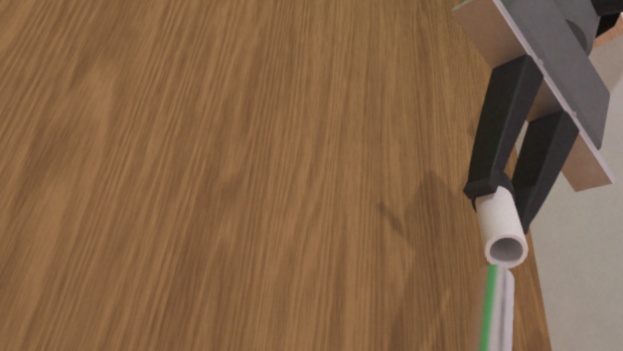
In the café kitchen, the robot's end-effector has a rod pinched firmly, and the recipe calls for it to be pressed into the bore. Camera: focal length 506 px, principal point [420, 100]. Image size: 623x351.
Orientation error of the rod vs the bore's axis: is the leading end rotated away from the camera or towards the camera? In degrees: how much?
3° away
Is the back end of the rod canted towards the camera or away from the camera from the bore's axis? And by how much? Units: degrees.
3° towards
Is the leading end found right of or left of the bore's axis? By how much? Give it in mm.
5.6 mm left
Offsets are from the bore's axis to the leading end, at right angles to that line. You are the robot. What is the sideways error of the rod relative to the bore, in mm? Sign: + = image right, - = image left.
-5.6 mm
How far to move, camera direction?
7.7 mm away from the camera.
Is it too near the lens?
Yes
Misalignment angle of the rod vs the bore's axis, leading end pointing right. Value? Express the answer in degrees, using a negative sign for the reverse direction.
11
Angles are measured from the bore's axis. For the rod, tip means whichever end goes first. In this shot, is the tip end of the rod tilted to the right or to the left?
It's tilted to the right.
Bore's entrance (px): [506, 251]
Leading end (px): [495, 279]
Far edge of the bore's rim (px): [509, 264]
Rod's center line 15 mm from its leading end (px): [492, 315]
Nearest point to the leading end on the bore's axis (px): [517, 295]
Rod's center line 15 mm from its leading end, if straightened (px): [502, 316]
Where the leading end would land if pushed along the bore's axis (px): [486, 236]
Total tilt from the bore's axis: 11°
